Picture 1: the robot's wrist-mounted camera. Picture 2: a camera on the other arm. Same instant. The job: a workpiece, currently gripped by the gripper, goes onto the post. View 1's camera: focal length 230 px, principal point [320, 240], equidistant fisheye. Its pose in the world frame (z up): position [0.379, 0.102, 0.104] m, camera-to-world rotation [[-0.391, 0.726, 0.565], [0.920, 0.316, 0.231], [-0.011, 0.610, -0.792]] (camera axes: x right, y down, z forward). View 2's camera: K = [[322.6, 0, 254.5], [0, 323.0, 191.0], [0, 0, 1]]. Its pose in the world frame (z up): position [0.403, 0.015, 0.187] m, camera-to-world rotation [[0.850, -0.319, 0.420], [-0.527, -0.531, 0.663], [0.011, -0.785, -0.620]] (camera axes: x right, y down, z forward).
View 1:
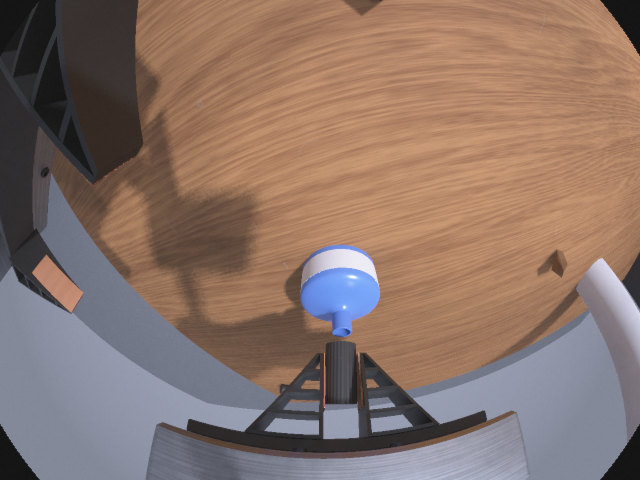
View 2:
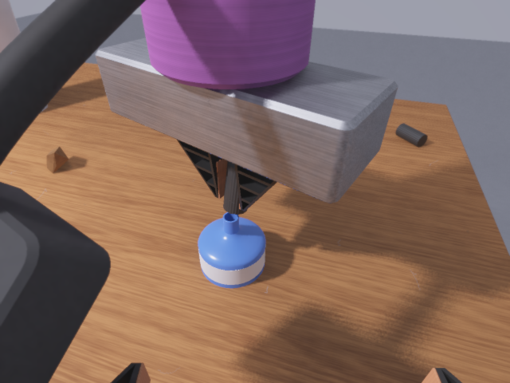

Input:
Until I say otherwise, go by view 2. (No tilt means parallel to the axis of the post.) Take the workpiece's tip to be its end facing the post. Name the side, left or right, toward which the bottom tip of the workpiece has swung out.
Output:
left

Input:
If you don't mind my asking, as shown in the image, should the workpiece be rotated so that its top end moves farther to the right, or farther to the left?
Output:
Its top end should move 8° farther to the left.
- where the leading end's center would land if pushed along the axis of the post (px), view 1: [340, 336]

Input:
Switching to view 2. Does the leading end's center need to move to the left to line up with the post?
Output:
yes

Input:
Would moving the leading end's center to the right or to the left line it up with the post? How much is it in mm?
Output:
left, 3.1 mm
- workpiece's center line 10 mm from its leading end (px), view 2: [237, 194]
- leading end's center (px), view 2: [235, 207]
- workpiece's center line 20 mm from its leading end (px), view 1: [340, 382]
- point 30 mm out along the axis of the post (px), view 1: [345, 387]

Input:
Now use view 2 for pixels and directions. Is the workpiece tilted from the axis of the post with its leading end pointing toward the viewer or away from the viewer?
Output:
toward
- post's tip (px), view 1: [342, 332]
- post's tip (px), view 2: [230, 216]

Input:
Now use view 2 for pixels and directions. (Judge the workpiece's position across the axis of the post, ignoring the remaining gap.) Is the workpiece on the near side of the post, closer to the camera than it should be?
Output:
No

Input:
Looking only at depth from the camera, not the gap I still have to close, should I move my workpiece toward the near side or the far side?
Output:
Toward the near side.
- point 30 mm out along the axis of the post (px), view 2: [229, 179]
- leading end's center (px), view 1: [340, 345]
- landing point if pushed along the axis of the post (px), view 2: [235, 213]

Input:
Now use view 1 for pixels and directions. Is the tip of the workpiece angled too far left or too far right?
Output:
Too far right
